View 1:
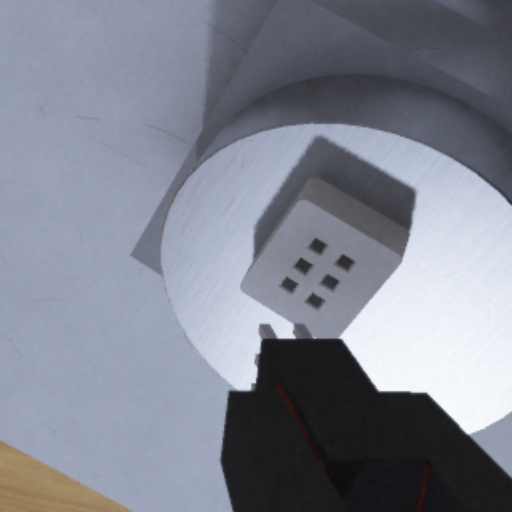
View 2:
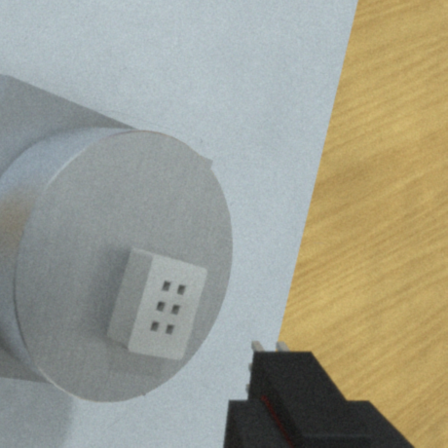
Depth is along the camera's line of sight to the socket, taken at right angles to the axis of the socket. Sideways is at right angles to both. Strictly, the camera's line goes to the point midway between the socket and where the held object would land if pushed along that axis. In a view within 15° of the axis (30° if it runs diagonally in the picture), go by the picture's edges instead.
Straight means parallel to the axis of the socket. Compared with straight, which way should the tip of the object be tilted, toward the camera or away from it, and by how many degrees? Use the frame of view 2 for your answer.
Toward the camera, 24°
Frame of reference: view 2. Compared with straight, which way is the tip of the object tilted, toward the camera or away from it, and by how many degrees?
Away from the camera, 24°
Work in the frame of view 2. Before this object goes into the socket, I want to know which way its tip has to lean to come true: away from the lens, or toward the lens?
Toward the lens
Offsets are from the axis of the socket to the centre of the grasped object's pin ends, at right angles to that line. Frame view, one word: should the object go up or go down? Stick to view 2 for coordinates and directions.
up
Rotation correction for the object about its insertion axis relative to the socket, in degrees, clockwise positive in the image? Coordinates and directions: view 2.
+21
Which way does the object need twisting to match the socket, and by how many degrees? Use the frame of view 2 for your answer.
Clockwise, 21°
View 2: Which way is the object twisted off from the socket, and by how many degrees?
Counterclockwise, 21°
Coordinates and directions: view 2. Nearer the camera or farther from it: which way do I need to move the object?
Nearer the camera.
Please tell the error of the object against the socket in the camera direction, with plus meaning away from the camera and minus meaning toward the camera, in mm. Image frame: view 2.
+1.7 mm
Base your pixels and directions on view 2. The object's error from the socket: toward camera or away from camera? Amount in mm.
Away from camera, 1.7 mm.
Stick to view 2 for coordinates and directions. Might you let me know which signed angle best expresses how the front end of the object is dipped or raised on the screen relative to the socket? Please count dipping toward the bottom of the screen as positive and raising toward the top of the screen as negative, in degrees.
-22°
